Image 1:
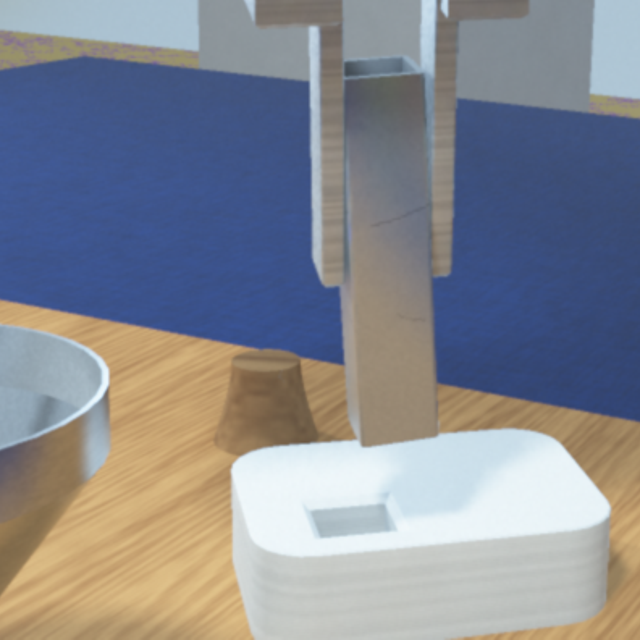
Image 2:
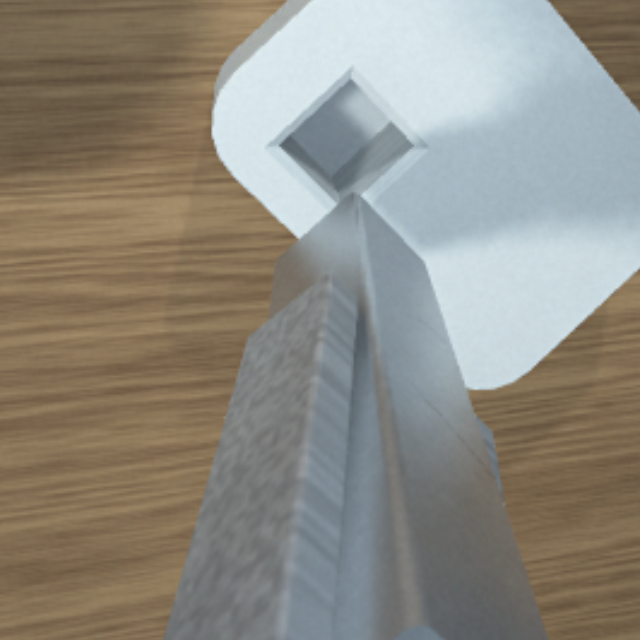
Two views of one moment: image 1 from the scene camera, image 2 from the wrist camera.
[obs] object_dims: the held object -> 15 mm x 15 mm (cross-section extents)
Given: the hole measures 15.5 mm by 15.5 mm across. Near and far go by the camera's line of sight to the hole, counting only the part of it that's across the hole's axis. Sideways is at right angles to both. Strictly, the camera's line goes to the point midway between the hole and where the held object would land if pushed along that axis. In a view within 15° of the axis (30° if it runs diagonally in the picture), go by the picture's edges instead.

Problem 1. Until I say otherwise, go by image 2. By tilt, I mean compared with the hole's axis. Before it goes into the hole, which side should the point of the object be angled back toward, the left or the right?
It should be angled back toward the left.
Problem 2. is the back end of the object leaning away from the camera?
no
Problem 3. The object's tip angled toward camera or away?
away
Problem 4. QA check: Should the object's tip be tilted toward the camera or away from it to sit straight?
The tip should be tilted 3° toward the camera.
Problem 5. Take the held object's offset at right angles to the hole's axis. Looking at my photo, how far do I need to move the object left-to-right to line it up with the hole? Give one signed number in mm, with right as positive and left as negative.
+6.4 mm
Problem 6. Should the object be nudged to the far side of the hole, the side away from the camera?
No
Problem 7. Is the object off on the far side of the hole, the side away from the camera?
Yes
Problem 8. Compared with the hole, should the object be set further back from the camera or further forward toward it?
Further forward
